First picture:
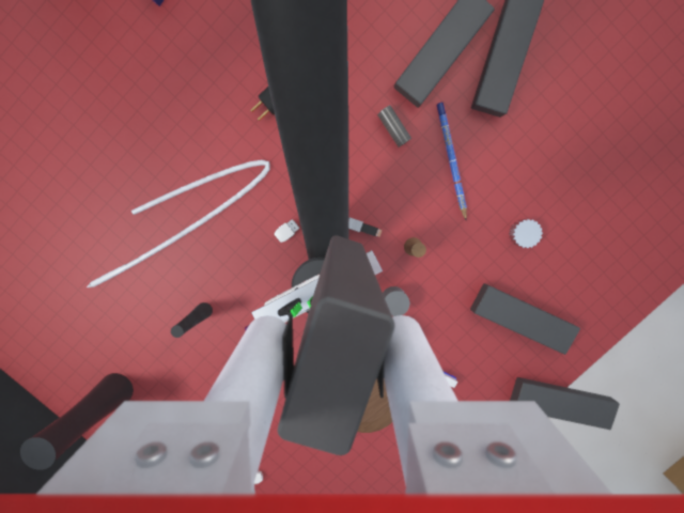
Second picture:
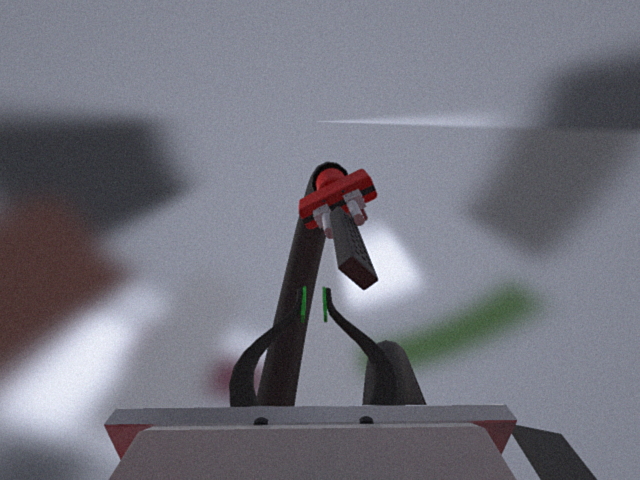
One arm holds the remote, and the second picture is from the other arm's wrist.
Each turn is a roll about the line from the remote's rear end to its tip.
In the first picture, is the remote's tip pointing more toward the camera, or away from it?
Away
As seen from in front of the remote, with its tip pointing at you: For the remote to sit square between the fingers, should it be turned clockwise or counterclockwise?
Clockwise
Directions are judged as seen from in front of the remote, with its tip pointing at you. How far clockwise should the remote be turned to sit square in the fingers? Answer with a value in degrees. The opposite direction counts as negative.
+17.8
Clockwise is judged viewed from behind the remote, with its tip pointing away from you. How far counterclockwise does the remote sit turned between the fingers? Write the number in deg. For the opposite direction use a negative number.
-17.8
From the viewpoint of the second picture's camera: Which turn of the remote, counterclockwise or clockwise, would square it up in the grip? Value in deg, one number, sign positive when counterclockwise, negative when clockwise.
-17.8
